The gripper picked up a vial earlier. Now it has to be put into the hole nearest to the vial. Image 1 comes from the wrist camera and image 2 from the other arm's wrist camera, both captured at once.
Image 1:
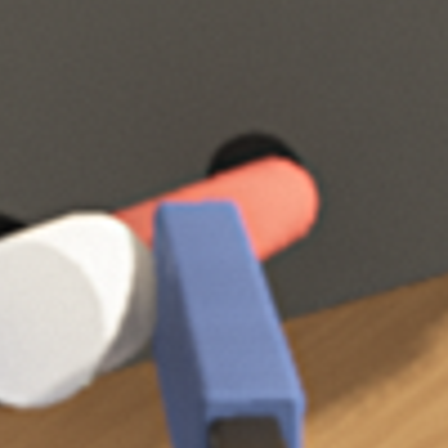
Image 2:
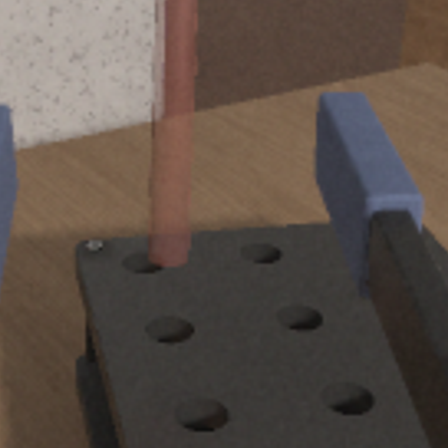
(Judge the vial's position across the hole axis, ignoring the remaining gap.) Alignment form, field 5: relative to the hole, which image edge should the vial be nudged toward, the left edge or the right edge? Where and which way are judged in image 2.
Right edge
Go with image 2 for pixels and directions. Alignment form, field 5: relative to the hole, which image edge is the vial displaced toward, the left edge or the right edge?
Left edge
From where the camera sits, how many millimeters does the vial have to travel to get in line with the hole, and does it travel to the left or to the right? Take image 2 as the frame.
0.9 mm, to the right
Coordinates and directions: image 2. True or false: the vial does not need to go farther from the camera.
False
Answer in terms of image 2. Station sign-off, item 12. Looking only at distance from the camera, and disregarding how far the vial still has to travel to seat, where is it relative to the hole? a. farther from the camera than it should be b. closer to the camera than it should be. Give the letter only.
b
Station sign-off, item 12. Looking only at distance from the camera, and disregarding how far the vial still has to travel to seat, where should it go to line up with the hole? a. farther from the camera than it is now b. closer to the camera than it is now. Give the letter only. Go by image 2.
a
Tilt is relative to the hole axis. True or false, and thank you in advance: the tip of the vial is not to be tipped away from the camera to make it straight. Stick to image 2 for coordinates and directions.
False
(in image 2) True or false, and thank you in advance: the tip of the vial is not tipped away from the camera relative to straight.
True
